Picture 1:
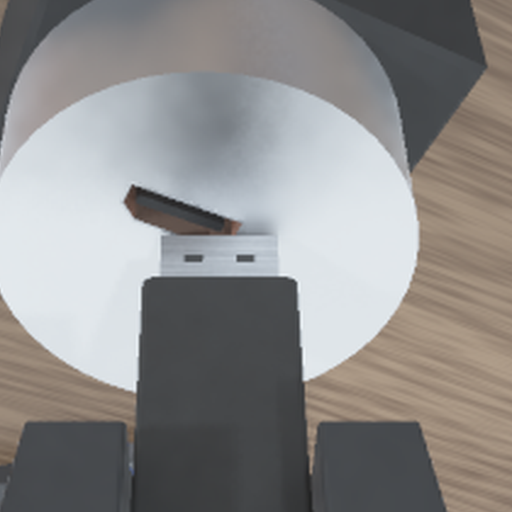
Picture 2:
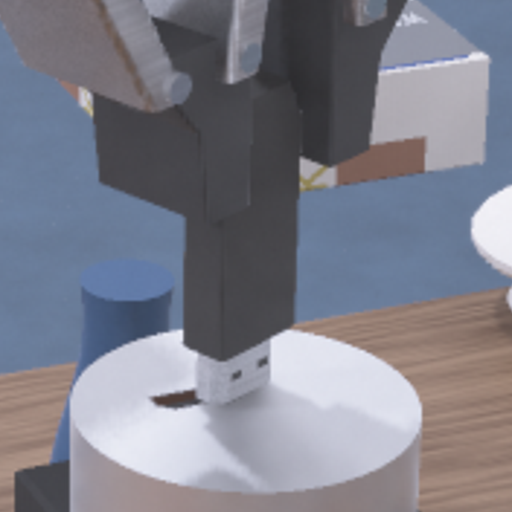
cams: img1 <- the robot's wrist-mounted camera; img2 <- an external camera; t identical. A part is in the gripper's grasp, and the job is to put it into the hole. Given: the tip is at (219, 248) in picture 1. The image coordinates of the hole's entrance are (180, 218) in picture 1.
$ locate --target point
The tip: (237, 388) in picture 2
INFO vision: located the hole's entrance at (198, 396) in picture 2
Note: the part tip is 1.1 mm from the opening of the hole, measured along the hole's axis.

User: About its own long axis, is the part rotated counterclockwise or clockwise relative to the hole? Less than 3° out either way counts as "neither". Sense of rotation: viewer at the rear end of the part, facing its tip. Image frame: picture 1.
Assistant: Counterclockwise
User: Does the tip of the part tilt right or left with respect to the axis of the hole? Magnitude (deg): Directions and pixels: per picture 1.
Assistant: 0°
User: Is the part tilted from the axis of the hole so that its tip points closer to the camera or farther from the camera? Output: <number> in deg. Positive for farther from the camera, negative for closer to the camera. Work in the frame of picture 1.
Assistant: 0
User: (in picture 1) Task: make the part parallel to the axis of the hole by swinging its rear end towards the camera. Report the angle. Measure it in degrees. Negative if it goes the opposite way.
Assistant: 0
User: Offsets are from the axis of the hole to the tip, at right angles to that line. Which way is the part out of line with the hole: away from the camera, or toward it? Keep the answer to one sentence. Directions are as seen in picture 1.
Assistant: It is out of line away from the camera.
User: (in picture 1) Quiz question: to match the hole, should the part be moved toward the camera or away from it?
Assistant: Toward it
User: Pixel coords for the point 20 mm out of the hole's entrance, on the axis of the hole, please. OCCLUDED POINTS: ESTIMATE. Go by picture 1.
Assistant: (177, 338)
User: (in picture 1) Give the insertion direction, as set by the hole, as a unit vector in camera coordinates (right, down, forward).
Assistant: [0.00, -0.81, 0.59]
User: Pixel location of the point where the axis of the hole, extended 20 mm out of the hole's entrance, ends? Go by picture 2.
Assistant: (200, 281)
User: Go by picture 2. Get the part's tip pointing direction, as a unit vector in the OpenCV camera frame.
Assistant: [0.05, 0.91, 0.41]
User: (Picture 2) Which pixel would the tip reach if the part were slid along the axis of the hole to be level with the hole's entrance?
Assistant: (237, 394)
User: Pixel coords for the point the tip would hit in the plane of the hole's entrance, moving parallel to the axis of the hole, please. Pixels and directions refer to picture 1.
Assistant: (219, 242)
